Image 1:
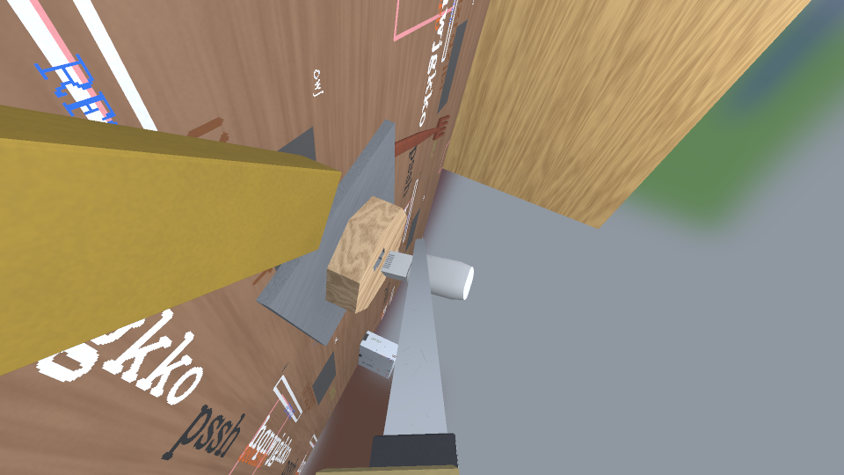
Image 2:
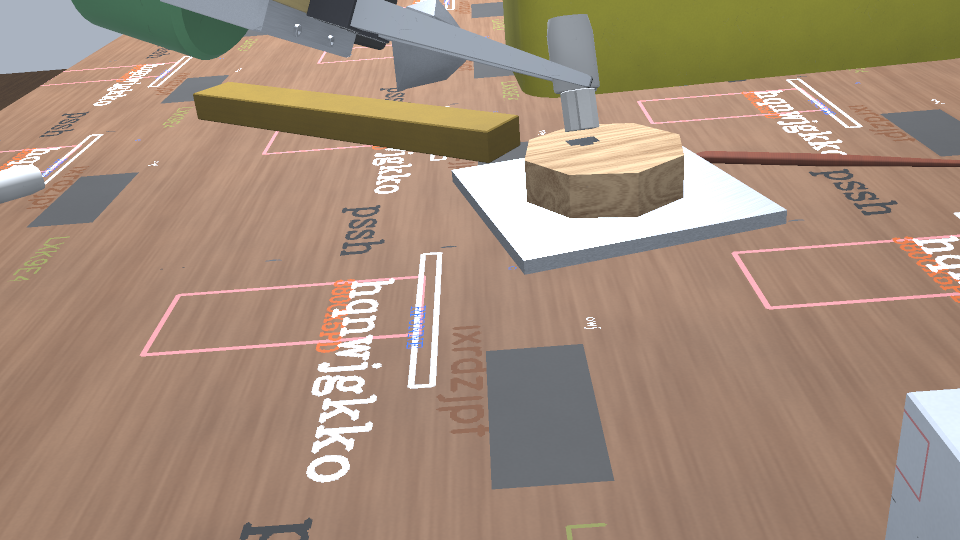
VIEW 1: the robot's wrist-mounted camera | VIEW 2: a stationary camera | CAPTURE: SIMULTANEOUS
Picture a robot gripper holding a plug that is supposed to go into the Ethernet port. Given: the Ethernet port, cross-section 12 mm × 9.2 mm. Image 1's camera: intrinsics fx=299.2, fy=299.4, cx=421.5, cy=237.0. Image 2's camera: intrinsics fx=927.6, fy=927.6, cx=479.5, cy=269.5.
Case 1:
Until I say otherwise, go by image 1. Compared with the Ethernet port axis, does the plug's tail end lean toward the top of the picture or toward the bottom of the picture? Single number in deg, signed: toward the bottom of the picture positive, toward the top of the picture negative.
-9
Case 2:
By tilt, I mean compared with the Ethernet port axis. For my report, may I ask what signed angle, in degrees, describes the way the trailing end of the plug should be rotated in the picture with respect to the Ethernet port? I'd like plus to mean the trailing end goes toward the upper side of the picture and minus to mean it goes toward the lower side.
-9°
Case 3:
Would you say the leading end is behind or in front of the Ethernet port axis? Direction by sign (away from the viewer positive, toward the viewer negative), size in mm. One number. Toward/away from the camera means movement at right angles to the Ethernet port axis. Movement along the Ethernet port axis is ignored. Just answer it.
0.1
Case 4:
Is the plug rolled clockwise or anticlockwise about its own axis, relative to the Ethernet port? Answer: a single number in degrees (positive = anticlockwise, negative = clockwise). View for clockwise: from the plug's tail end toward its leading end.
2
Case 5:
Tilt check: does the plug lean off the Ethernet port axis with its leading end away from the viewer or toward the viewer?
Away
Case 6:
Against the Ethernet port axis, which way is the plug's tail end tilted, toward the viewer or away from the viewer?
Toward
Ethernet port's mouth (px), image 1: [379, 259]
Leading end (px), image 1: [387, 263]
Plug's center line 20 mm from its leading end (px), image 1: [423, 272]
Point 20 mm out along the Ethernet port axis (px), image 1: [415, 275]
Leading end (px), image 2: [582, 129]
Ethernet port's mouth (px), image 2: [582, 141]
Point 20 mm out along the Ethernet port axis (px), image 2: [580, 90]
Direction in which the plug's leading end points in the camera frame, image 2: [0.14, 0.99, 0.09]
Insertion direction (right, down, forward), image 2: [0.08, 0.90, 0.43]
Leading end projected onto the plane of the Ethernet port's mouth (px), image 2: [582, 141]
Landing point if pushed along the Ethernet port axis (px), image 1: [379, 259]
